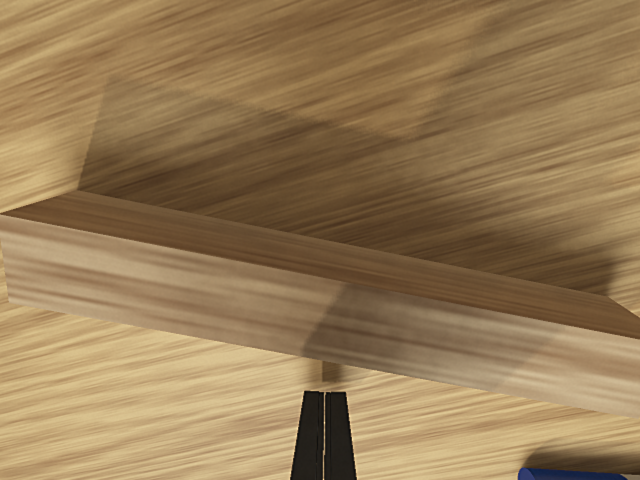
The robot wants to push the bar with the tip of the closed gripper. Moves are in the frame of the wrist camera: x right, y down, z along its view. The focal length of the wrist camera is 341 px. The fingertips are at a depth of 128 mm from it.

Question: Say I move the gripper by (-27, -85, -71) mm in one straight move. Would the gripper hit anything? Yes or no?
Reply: Yes

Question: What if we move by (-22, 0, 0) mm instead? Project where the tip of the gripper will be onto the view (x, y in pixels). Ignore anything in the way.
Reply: (265, 406)

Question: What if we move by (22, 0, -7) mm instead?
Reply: (387, 416)

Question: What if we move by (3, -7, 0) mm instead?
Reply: (332, 389)

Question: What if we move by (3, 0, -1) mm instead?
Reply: (333, 408)

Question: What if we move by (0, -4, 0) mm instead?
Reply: (326, 395)
